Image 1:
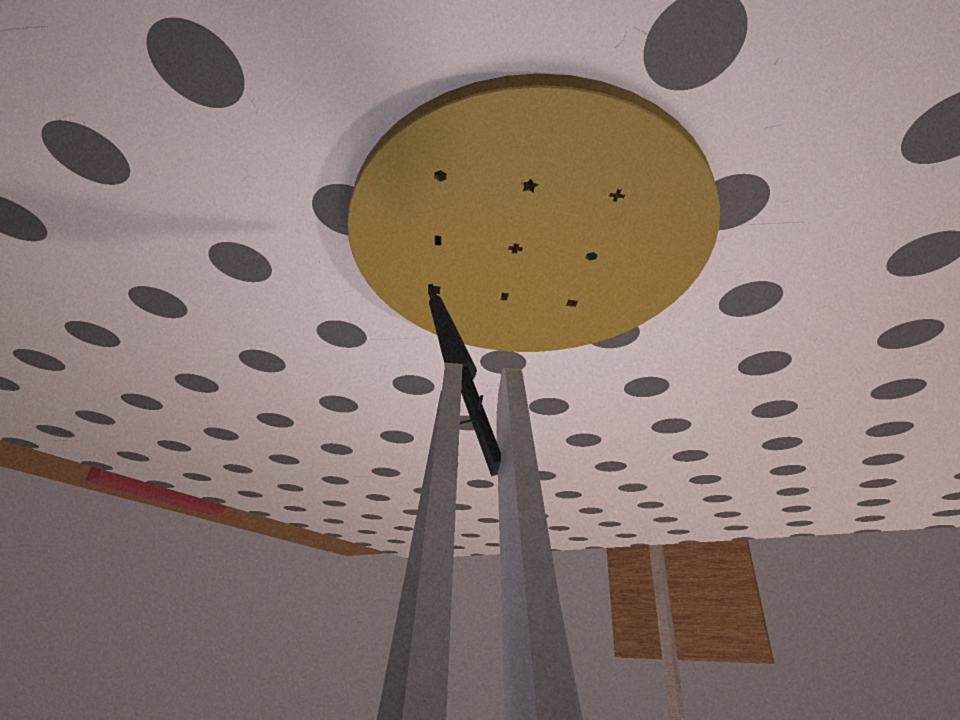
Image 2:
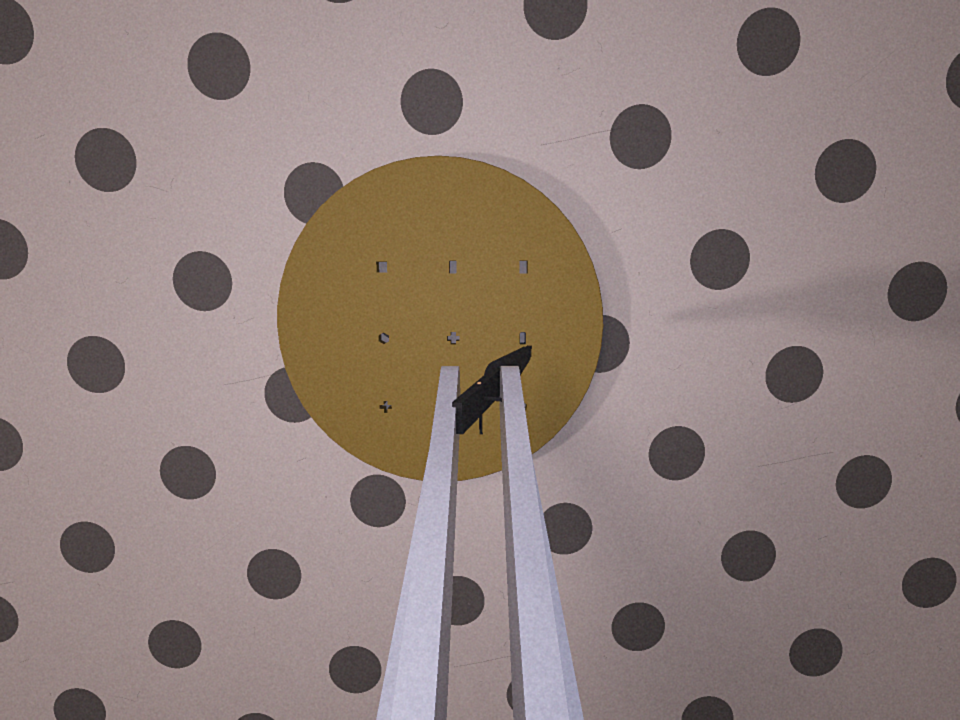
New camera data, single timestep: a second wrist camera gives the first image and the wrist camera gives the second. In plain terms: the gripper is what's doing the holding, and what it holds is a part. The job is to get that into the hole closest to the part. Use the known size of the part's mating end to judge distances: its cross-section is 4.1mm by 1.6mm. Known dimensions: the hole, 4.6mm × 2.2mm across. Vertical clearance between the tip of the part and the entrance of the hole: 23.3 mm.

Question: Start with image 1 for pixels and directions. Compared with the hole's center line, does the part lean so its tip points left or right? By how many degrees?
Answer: left, 20°

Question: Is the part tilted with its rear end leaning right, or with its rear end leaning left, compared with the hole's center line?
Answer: right

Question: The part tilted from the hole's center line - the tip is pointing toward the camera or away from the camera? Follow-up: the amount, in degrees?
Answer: away, 9°

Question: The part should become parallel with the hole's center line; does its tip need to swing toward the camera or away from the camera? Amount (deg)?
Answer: toward, 9°

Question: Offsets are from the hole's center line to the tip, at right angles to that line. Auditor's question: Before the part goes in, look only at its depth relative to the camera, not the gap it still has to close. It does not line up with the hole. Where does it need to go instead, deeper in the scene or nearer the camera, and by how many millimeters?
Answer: Deeper in the scene, 1.9 mm

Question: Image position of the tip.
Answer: (430, 288)

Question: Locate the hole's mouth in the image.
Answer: (437, 240)

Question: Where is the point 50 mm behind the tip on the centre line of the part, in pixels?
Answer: (476, 413)

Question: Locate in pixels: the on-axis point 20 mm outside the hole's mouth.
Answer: (432, 284)

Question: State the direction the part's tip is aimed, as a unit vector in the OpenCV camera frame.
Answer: [-0.31, -0.77, 0.56]

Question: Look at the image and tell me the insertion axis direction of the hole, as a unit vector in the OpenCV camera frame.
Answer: [0.05, -0.86, 0.51]

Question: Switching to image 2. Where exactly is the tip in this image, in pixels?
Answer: (529, 350)

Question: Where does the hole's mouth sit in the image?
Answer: (522, 338)

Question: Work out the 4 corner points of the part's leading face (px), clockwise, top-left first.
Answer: (527, 345), (531, 345), (531, 356), (527, 356)

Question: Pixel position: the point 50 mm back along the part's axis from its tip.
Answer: (482, 395)

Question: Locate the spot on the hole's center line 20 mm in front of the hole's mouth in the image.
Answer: (527, 344)

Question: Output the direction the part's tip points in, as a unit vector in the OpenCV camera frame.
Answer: [0.34, -0.26, 0.90]

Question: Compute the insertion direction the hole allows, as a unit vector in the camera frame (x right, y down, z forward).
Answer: [0.00, -0.15, 0.99]

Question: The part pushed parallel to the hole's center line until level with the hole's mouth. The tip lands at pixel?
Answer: (524, 343)

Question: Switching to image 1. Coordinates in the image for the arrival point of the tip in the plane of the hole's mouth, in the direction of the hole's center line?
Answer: (436, 236)

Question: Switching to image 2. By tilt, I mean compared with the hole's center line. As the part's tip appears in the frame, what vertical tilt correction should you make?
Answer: Tip tilted down

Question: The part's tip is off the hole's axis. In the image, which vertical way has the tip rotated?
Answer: Up
